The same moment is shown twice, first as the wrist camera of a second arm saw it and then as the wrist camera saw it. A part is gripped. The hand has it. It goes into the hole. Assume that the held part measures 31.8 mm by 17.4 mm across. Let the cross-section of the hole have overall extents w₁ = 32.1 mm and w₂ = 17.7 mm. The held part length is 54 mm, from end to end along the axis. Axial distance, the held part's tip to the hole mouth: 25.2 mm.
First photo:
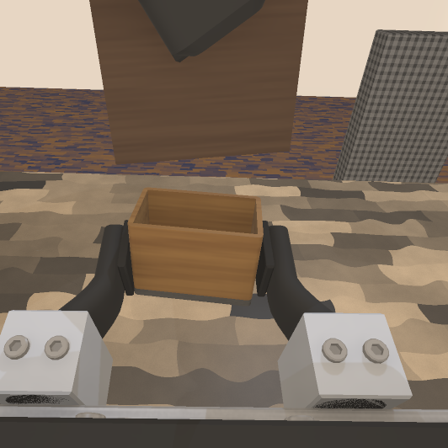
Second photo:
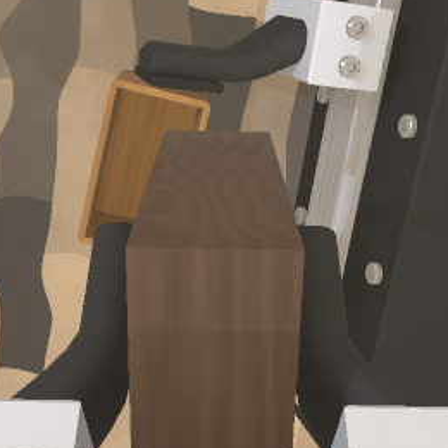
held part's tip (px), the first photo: (198, 141)
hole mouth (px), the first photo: (198, 210)
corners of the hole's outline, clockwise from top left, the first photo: (147, 189), (255, 198), (257, 234), (132, 222)
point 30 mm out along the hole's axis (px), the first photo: (203, 97)
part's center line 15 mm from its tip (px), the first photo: (196, 59)
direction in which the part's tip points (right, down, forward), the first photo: [0.04, 0.83, 0.55]
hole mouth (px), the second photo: (142, 173)
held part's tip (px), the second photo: (215, 221)
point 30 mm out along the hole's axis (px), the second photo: (134, 213)
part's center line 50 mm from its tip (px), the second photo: (213, 372)
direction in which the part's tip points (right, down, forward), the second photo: [0.01, -0.33, 0.94]
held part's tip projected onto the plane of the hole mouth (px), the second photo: (209, 187)
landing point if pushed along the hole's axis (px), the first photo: (194, 240)

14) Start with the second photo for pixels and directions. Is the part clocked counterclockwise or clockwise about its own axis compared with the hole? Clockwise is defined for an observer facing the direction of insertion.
counterclockwise

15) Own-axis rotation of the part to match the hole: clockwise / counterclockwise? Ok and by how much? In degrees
clockwise, 13°

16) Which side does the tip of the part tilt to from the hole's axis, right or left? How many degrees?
right, 3°

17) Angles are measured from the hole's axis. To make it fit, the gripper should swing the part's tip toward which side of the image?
Left

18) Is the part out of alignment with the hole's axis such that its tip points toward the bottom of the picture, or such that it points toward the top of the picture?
up

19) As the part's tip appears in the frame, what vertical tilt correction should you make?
Tip tilted down

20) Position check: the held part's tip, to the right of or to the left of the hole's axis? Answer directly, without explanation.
right

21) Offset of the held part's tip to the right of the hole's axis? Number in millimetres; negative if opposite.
13.7

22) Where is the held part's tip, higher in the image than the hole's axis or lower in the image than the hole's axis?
lower

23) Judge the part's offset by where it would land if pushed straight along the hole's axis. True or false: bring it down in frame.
False
